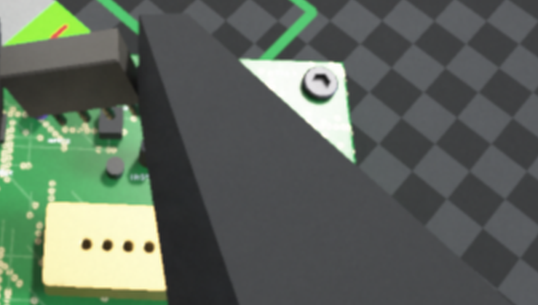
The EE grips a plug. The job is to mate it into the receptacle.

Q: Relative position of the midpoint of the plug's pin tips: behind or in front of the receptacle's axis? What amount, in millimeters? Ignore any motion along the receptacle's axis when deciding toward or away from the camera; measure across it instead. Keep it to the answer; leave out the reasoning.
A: Behind, 8.9 mm

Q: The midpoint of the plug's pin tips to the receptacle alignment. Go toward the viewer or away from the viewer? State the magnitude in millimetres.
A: Toward, 8.9 mm

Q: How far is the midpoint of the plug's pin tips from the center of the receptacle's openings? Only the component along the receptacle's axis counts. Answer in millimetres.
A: Unclear when looking along the axis: about 20 to 35 mm. A side view would help.
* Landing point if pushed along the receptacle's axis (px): [95, 191]
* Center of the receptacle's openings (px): [117, 245]
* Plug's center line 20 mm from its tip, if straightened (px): [102, 51]

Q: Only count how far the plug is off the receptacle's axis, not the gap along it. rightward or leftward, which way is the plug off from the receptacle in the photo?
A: leftward

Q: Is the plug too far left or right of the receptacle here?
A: left
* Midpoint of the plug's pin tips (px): [99, 116]

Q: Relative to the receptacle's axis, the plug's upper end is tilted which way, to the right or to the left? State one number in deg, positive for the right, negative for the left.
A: -15.8

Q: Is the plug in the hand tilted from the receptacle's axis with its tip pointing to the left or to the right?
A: Right
